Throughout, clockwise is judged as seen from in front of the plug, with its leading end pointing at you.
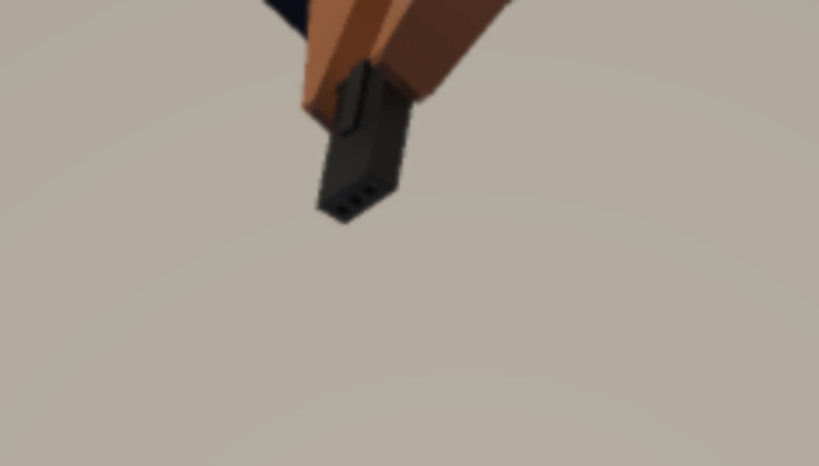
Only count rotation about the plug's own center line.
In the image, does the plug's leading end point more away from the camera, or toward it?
Toward
